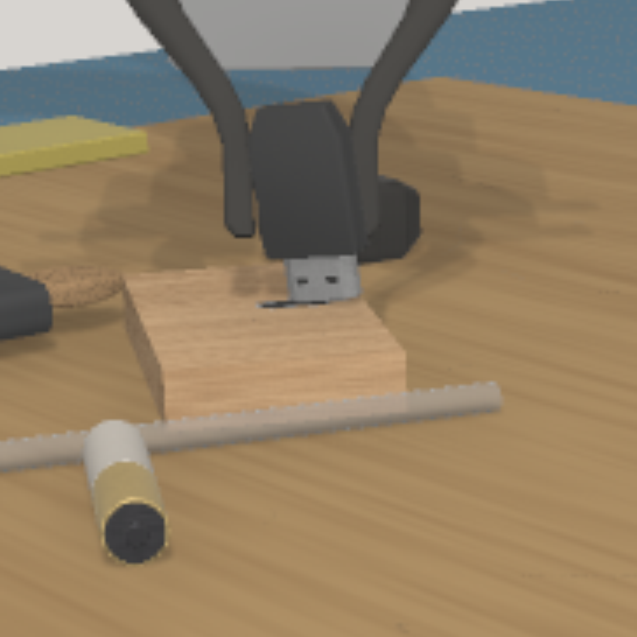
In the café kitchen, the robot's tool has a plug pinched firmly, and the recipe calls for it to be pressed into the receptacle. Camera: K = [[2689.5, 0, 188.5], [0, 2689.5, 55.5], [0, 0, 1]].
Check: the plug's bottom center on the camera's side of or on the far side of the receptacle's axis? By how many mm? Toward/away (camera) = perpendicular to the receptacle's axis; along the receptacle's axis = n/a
Unclear from this view: somewhere between 7 mm to the camera's side and 5 mm to the far side. A closer look or another angle would help.
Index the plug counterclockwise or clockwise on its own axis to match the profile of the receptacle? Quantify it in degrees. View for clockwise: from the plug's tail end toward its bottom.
Counterclockwise, 31 deg
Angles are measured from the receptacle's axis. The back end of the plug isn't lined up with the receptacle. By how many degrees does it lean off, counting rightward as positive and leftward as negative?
-6°
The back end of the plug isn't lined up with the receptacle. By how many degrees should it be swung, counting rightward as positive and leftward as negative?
+6°
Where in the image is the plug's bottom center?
(324, 298)
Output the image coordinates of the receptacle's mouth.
(296, 303)
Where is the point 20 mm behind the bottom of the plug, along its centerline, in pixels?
(308, 197)
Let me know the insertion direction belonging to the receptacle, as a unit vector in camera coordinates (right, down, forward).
[0.05, 0.99, 0.14]
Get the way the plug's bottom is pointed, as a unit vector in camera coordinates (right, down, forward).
[0.16, 0.98, 0.15]
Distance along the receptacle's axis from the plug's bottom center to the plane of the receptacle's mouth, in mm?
1 mm
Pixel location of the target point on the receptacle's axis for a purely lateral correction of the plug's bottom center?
(296, 299)
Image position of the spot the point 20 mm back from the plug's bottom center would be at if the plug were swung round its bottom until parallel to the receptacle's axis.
(319, 195)
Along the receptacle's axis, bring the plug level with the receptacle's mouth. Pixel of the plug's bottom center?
(324, 302)
